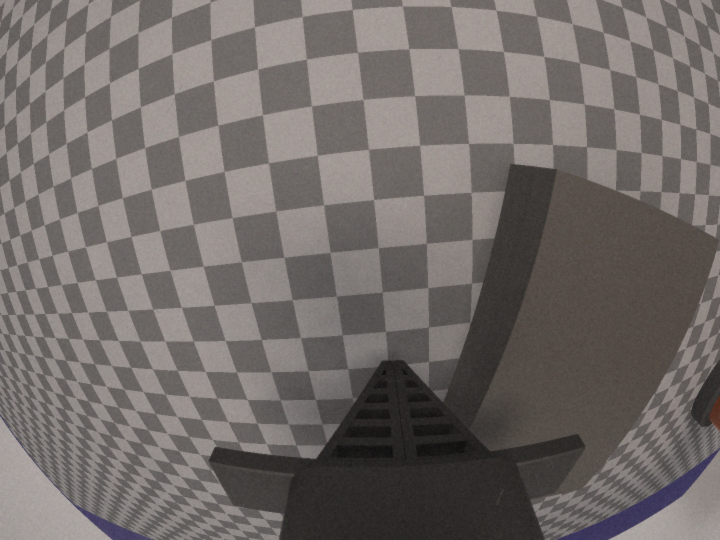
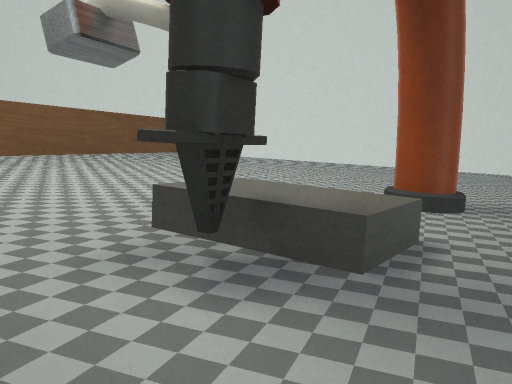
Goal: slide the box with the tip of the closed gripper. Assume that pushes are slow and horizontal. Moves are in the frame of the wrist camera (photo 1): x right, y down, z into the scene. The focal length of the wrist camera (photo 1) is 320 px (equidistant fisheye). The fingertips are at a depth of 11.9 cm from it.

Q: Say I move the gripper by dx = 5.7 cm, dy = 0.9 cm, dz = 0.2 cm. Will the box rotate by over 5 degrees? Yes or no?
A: No

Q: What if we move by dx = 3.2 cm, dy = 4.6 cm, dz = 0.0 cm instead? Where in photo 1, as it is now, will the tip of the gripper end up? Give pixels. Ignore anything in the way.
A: (460, 461)

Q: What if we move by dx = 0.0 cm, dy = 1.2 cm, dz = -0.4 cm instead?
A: (392, 400)
